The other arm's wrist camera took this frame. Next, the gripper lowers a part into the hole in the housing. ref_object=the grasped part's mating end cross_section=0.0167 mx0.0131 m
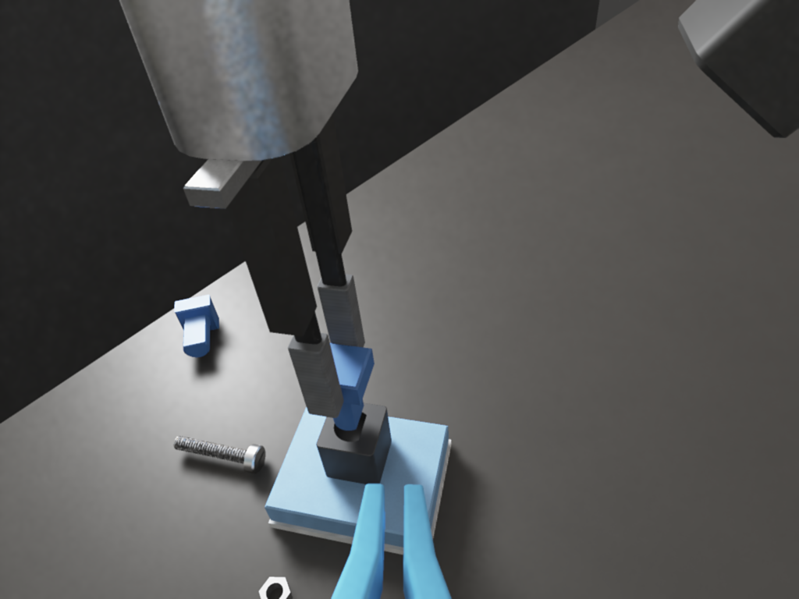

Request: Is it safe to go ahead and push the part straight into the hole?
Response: Yes. It's lined up and straight, so push it straight in.
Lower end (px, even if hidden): [350, 416]
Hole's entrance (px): [352, 425]
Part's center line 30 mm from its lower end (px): [341, 376]
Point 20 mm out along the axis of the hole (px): [346, 401]
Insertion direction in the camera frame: [0.08, 0.72, 0.69]
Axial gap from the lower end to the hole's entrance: 7 mm
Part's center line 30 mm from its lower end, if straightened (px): [341, 377]
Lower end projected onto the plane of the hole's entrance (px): [352, 424]
